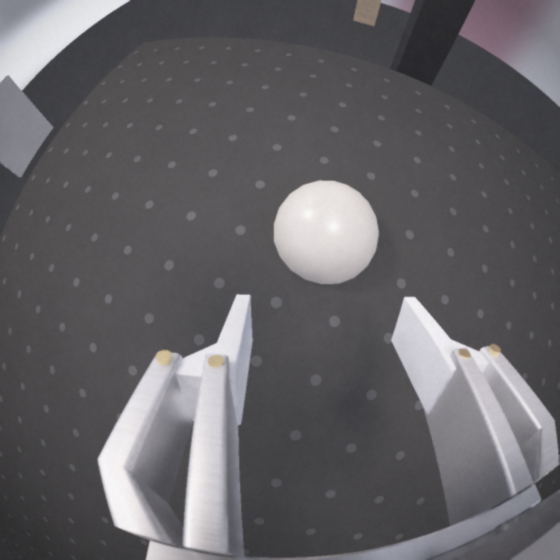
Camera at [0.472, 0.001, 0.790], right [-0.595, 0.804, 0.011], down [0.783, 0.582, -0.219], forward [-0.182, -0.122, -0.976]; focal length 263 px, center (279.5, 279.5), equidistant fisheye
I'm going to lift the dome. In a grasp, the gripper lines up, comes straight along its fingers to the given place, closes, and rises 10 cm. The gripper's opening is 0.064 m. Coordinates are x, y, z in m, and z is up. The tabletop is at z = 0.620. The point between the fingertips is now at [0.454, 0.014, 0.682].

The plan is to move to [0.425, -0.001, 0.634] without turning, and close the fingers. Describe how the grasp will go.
A finger catches its edge, and pushes it aside.

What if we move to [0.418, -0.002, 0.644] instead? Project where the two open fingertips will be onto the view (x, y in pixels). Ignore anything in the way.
[272, 257] and [377, 261]

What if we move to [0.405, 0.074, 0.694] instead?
[434, 304] and [522, 301]

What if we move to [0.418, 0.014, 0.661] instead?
[297, 266] and [411, 270]
